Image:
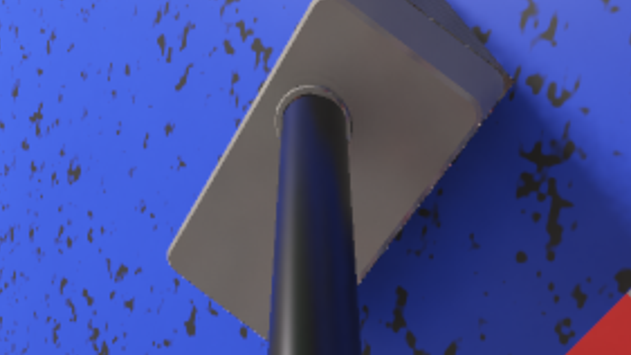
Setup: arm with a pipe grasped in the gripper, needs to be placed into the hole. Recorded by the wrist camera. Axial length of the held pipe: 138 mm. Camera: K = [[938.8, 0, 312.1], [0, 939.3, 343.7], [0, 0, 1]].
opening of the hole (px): (311, 126)
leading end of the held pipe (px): (314, 126)
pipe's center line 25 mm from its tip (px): (314, 178)
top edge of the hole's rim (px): (311, 93)
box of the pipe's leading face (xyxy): [281, 95, 346, 155]
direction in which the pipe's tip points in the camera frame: [0.00, -0.61, 0.79]
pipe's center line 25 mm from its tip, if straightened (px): (272, 159)
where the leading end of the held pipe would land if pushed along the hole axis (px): (324, 117)
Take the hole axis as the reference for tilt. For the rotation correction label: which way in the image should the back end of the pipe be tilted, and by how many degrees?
Left, 20°
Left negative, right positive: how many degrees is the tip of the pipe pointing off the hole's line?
-20°
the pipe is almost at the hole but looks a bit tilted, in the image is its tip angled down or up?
its tip is angled up.
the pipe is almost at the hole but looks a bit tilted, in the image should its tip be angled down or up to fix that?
its tip should be angled down.
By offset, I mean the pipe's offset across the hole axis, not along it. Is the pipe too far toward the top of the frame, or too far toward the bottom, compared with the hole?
Too far toward the top
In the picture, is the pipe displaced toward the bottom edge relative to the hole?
No
